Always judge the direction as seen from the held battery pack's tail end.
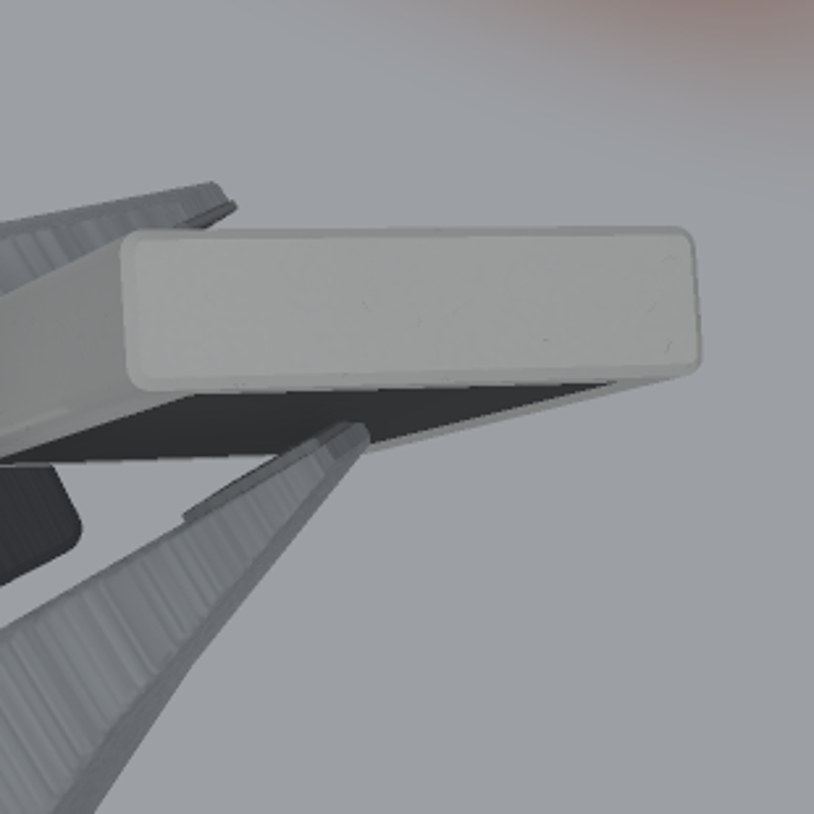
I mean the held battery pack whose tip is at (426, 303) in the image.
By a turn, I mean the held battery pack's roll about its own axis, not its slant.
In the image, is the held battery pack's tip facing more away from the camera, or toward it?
toward
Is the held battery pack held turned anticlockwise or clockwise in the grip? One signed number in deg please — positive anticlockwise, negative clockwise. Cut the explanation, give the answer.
+27.7
